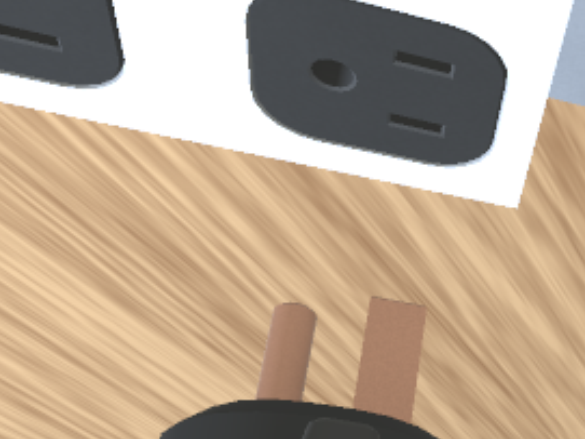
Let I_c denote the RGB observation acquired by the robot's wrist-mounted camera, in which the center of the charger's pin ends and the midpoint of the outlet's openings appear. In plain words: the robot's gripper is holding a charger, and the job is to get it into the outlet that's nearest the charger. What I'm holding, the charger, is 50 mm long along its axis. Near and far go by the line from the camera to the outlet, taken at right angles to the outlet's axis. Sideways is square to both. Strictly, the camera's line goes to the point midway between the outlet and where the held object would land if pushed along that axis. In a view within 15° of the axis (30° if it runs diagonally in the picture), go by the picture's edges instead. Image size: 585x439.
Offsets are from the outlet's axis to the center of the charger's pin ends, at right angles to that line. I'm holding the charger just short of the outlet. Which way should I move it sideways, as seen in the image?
Left.
